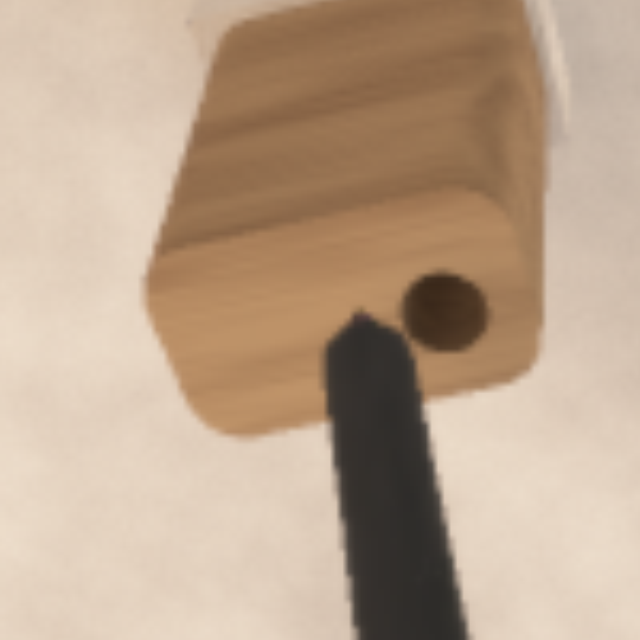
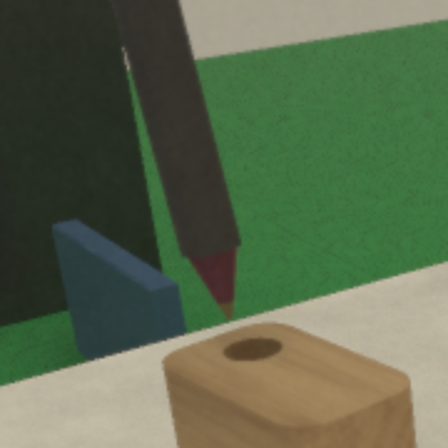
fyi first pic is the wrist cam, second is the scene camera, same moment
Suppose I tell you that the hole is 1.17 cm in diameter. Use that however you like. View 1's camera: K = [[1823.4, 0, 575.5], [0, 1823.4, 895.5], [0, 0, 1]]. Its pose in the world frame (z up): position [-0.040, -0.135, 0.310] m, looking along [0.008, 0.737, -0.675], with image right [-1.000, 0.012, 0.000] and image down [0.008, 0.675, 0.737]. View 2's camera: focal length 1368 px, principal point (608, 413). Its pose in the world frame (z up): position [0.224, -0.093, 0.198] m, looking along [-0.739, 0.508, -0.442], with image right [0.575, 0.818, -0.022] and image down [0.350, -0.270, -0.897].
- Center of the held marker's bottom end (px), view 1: (360, 312)
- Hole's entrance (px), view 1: (444, 313)
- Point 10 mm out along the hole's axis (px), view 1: (440, 354)
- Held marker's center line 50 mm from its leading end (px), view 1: (395, 532)
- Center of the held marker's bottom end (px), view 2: (229, 318)
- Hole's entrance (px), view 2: (253, 349)
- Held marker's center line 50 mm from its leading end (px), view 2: (157, 45)
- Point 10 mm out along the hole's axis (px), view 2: (246, 302)
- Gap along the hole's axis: 0.0113 m
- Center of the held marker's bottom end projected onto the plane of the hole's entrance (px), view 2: (238, 373)
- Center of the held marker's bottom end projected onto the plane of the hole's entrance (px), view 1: (367, 266)
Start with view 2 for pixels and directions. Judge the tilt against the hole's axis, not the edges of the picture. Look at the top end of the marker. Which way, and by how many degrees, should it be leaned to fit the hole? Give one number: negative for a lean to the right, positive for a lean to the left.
-6°
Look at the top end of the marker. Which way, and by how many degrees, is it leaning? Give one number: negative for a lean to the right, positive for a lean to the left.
+6°
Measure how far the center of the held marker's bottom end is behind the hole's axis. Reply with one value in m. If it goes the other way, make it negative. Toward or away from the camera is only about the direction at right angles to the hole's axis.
-0.0112
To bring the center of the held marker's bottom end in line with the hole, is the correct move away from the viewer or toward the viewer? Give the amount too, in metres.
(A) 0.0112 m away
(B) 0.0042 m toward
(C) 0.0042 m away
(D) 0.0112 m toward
A
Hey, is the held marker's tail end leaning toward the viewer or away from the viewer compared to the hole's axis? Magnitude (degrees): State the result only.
Away, 8 deg
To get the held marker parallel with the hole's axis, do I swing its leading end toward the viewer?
No
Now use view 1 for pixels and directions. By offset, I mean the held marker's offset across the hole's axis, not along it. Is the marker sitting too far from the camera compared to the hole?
No
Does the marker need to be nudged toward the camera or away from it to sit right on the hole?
Away from it
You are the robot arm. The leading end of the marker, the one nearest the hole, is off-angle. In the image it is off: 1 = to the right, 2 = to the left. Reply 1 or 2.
2
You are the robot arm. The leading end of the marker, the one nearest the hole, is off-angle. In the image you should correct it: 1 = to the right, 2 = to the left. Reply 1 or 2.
1
